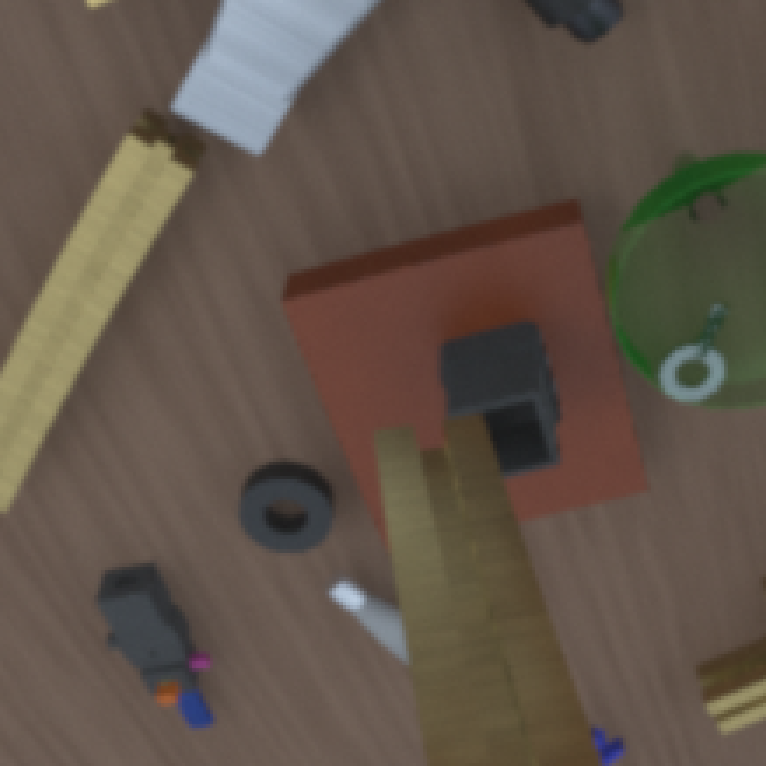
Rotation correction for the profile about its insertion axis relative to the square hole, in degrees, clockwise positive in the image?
-10.4
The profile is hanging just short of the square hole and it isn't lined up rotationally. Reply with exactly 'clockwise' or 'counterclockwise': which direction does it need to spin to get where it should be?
counterclockwise
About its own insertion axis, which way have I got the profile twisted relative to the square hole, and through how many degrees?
Clockwise, through 10.4 degrees.
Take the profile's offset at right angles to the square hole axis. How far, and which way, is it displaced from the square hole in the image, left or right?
16 mm left
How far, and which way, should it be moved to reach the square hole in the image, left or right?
16 mm right
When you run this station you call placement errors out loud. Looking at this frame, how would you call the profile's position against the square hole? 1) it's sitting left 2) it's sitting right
1
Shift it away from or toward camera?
Away
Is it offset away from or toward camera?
Toward
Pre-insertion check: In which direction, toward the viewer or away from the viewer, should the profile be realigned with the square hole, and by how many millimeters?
Away from the viewer, 46 mm
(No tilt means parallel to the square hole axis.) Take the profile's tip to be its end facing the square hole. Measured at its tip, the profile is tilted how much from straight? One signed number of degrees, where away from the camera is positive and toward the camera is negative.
+8.2°
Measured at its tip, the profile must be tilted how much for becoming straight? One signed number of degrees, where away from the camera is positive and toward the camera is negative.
-8.2°
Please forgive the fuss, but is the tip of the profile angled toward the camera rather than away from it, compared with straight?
No
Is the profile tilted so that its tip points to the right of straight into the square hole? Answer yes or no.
no
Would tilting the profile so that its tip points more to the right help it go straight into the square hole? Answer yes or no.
yes
